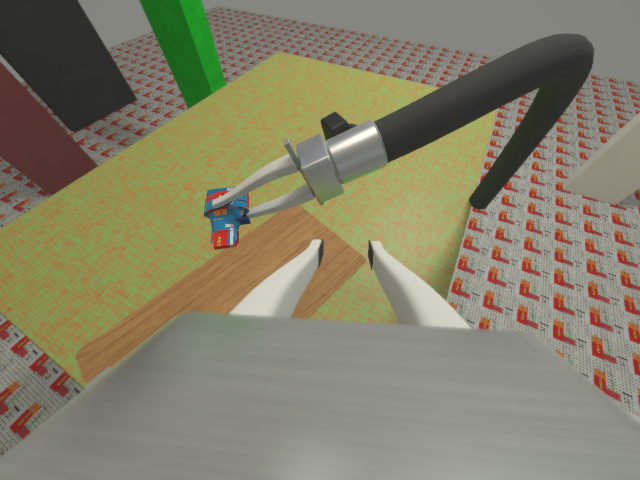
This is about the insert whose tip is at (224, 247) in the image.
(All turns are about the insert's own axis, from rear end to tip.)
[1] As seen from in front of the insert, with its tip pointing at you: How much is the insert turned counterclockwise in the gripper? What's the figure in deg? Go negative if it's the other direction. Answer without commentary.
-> -21
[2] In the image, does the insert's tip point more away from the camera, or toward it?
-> Toward
